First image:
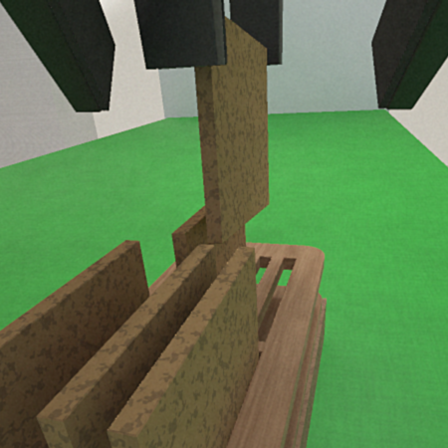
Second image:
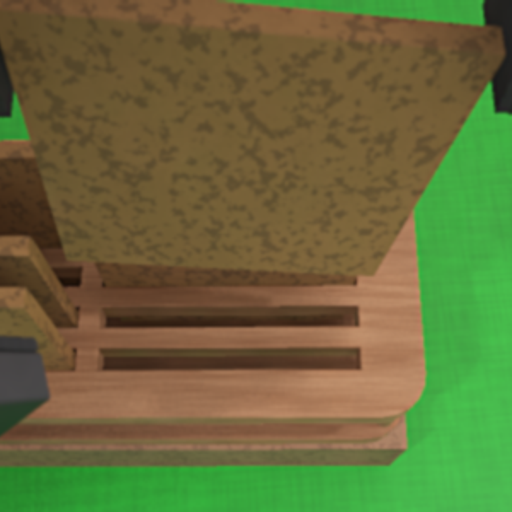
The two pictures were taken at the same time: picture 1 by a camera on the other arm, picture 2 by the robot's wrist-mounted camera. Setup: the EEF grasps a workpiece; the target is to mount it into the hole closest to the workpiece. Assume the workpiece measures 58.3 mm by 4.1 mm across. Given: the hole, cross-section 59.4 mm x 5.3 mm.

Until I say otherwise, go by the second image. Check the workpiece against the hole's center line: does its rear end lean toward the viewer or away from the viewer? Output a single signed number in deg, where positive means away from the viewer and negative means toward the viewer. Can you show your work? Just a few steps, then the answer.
If it were straight, the workpiece would be seen about 29° from end-on
It's seen about 31° from end-on
Its rear end leans 31 - 29 = 2° away from the viewer, so its bottom points toward the viewer
Final answer: 2
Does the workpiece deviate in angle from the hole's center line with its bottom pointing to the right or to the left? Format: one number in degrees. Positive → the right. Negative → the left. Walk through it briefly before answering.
Bottom at (223, 259)
50 mm back along its center line: (255, 37)
If it were straight, that would be at (205, 44)
The difference has a component of 50.8 px to the right
At about 8.58 px/mm, that's 50.8 / 8.58 = 5.9 mm
Its rear end leans asin(5.9 / 50) = 7° that way, so its bottom points to the left
Final answer: -7
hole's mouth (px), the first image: (248, 289)
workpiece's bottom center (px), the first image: (244, 220)
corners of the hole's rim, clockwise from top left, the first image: (259, 256), (271, 256), (231, 337), (214, 335)
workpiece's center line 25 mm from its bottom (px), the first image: (241, 138)
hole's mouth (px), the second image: (228, 316)
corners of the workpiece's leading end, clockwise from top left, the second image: (68, 241), (372, 258), (373, 277), (67, 261)
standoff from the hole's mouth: 25.9 mm
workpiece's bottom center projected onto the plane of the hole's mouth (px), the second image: (228, 315)
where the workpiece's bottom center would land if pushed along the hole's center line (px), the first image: (247, 289)
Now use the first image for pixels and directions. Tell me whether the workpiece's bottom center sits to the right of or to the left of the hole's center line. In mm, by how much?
0.1 mm left
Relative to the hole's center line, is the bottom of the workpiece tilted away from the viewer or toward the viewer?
toward
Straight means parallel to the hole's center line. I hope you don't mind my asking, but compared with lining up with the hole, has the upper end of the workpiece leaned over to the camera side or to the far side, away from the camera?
Far side
